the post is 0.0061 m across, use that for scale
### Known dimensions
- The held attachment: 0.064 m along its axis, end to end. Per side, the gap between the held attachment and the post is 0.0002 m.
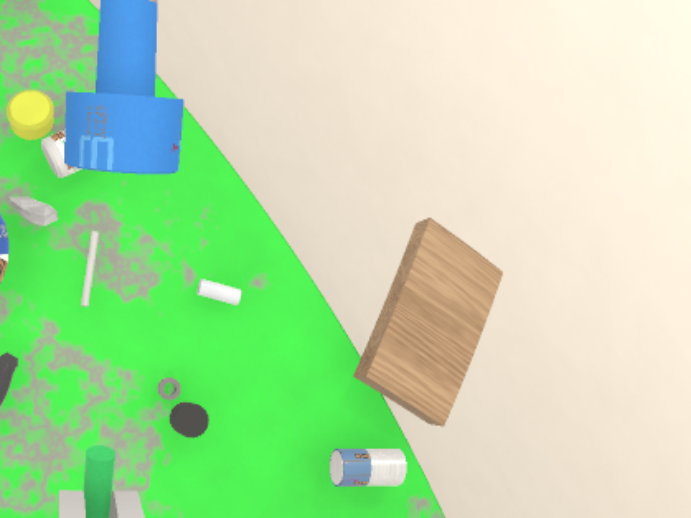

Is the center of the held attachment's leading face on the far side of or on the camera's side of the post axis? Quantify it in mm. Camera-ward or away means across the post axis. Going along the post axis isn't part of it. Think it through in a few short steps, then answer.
Leading end at (121, 166), post at (100, 453)
Gap along the axis ≈ 56.7 mm
Pushed straight on, it lands at (100, 469)
Its miss has a component of 15.9 px towards the camera
Scale that way ≈ 2.72 px/mm
Offset = 15.9 / 2.72 = 5.8 mm
Answer: camera's side, 5.8 mm
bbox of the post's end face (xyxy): [85, 445, 115, 461]
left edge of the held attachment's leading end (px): (64, 163)
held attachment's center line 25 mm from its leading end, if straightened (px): (129, 12)
